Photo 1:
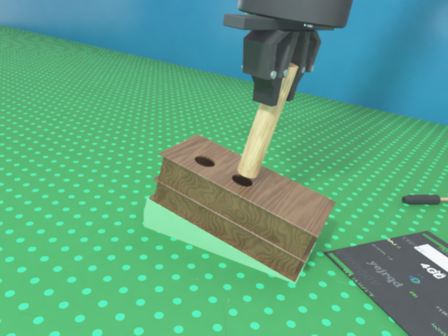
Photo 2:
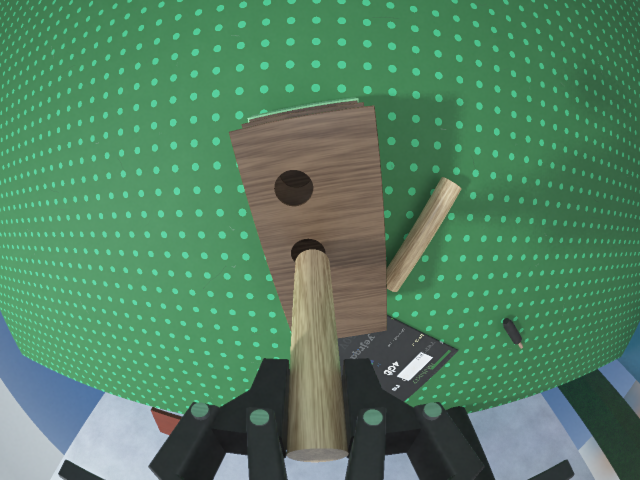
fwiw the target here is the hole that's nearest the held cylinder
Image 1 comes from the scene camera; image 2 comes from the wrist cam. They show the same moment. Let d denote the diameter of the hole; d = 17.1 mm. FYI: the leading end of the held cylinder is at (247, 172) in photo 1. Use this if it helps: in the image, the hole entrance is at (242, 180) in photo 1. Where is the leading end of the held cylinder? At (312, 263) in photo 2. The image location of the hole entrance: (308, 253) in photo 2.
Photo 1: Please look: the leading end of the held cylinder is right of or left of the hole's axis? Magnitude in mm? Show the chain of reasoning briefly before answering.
Tip at (247, 172), hole at (242, 180)
Gap along the axis ≈ 7.4 mm
Pushed straight in, it lands at (244, 180)
Its miss has a component of 2.0 px right
Scale that way ≈ 1.29 px/mm
Offset = 2.0 / 1.29 = 1.6 mm
Final answer: Right, 1.6 mm
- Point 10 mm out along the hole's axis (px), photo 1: (246, 169)
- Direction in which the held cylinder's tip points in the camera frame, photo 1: [-0.27, 0.84, 0.47]
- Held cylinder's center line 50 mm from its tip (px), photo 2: (314, 350)
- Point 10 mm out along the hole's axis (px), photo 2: (308, 265)
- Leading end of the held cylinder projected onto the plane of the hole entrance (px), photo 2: (312, 254)
